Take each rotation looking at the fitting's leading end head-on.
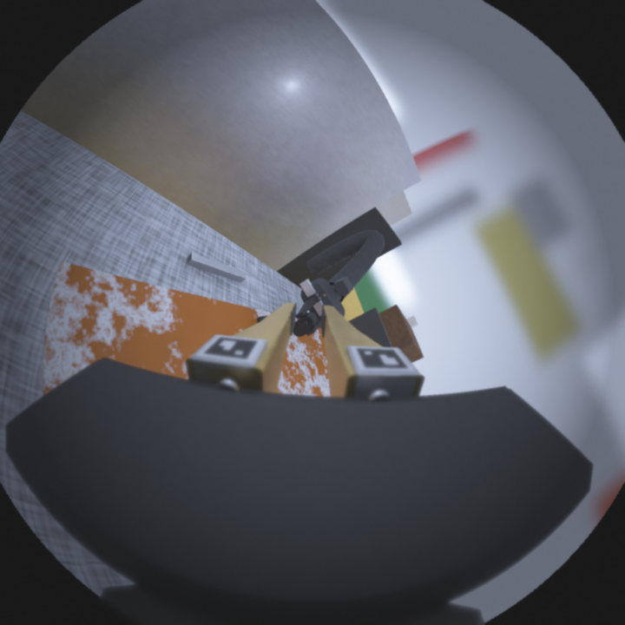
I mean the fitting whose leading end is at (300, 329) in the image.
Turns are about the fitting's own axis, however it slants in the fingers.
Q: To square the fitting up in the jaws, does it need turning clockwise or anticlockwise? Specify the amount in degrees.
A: 15° clockwise

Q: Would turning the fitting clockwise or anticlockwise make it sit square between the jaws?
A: clockwise
